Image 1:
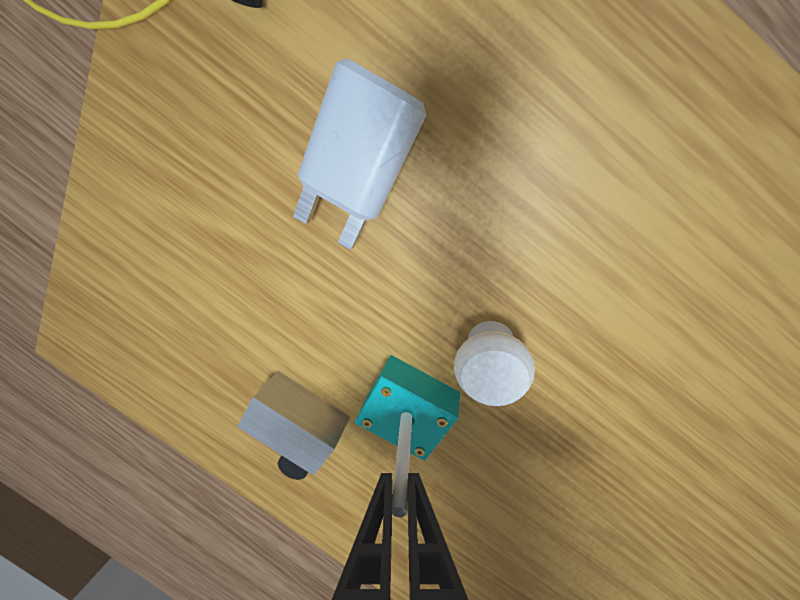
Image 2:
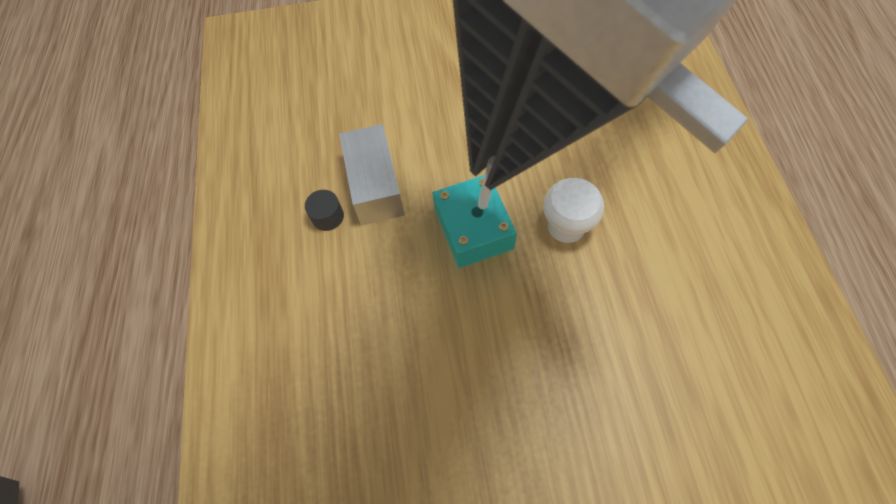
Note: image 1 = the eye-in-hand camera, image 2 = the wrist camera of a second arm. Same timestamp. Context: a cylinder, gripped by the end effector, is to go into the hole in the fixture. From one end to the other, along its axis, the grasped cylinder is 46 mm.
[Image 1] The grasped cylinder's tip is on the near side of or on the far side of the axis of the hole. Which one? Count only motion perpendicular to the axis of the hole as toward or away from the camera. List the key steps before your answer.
Image 1: tip at x=406, y=416, hole at x=407, y=420
Image 2: tip at x=482, y=204, hole at x=477, y=212
Let g be the gap along the axis, d the offset away from image 1's camera, and s the offset to the right in image 1
s ≈ -0.9 mm
In image 1 it looks -1.4 mm out along the axis: 0.69 g + 0.73 d = -1.4
In image 2 it looks 3.9 mm out along the axis: 0.49 g - 0.52 d - 0.69 s = 3.9
Solving: g = 2.3 mm, d = -4.1 mm
=> Near side
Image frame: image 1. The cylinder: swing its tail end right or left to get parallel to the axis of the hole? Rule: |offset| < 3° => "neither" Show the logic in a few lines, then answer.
Tip at x=406, y=416
30 mm back along its center line: x=401, y=472
If it were straight, that would be at x=392, y=471
The difference has a component of 9.8 px right
At about 2.64 px/mm, that's 9.8 / 2.64 = 3.7 mm
Its tail end leans asin(3.7 / 30) = 7° that way, so its tip points left
=> Left
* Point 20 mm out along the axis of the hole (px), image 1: x=398, y=453
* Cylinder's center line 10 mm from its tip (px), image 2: x=484, y=196
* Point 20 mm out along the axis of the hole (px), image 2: x=477, y=192
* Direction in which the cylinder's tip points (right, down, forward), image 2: [-0.05, 0.35, 0.94]
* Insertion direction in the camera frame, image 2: [0.04, 0.43, 0.90]
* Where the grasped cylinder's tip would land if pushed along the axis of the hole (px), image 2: x=482, y=206
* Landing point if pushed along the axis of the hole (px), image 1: x=407, y=413
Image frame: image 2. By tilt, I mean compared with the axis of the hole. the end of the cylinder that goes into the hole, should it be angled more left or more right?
right
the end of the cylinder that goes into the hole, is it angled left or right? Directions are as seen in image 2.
left
